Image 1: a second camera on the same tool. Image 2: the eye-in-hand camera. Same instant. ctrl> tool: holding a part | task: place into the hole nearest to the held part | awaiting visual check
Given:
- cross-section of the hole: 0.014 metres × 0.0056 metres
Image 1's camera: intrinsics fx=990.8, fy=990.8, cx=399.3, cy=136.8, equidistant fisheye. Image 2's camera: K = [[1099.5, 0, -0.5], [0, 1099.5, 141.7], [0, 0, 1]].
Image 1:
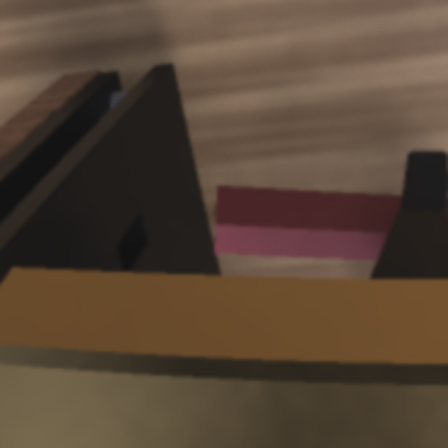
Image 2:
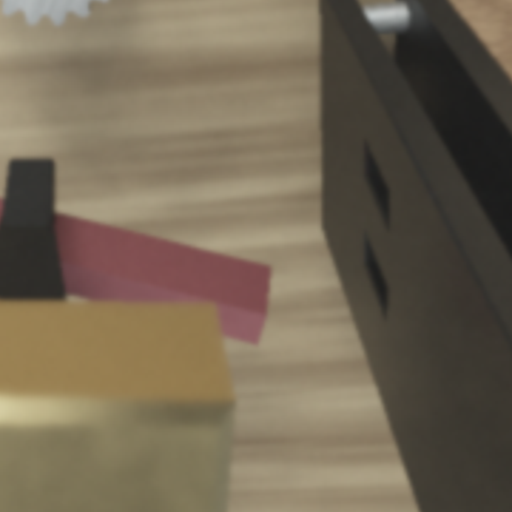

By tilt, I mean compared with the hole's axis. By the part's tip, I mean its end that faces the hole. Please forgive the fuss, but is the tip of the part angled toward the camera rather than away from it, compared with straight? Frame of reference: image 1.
Yes

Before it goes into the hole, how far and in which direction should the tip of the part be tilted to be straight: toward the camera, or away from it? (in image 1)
18° away from the camera

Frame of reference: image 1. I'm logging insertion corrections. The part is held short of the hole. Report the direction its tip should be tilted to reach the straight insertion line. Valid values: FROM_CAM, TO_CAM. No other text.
FROM_CAM

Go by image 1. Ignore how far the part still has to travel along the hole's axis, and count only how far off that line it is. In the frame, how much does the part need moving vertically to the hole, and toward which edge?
3 mm, toward the bottom edge

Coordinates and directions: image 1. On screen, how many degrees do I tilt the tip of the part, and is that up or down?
8°, down

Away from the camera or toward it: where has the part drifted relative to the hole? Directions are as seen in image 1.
Toward it
